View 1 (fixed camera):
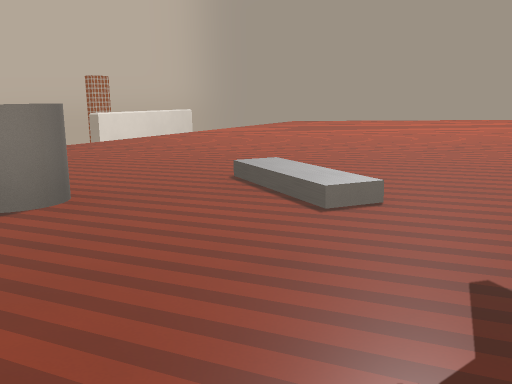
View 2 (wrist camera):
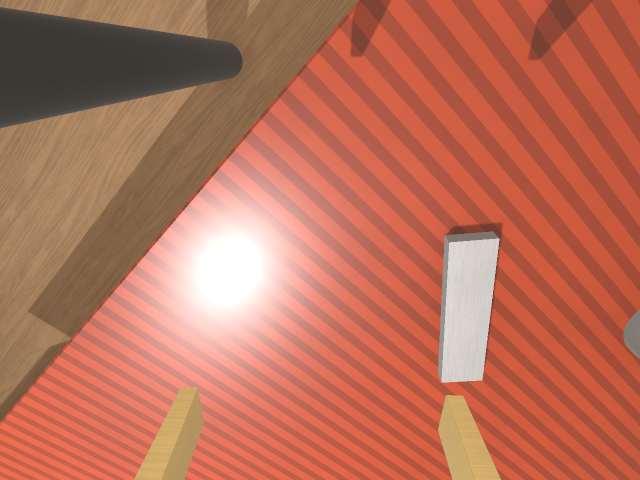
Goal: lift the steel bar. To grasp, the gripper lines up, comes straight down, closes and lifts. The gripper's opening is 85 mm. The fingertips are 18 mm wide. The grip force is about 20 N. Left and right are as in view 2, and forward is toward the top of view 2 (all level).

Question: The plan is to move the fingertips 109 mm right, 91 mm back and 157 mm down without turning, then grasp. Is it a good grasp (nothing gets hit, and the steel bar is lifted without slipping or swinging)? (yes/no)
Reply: yes
